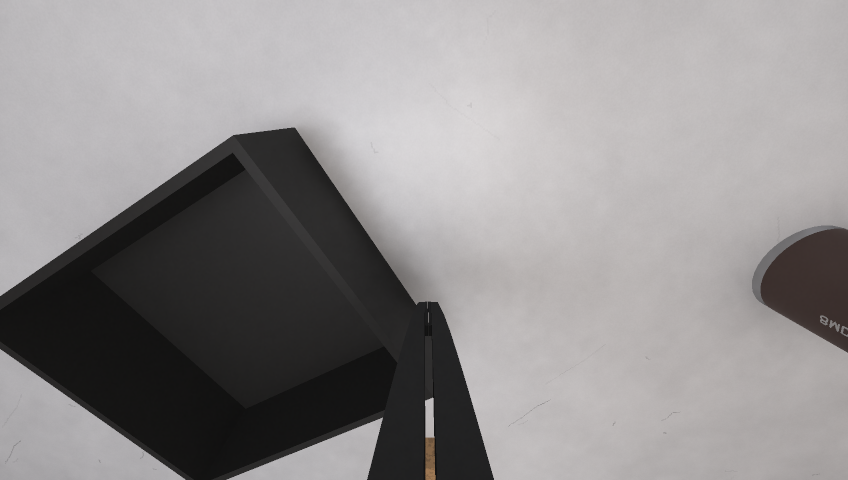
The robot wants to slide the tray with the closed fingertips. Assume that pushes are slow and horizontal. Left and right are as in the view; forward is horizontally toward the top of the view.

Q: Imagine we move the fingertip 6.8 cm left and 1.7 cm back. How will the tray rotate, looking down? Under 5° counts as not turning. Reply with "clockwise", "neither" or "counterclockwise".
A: neither

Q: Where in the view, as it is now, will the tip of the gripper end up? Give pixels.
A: [283, 335]

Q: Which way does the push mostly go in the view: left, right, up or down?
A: left
